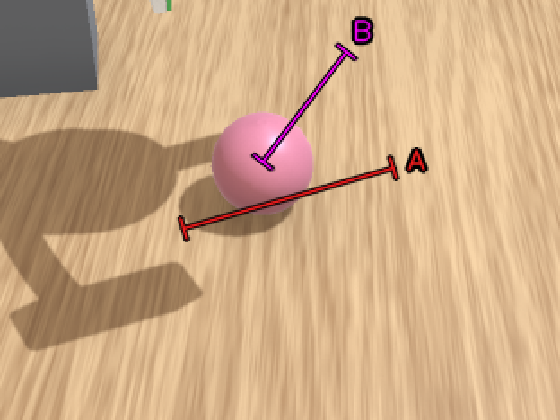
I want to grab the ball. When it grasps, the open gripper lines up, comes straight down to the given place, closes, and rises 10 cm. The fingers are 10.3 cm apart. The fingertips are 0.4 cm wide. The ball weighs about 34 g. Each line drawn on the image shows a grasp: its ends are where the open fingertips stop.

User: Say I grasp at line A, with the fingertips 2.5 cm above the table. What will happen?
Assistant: The fingers miss it, and close on air.
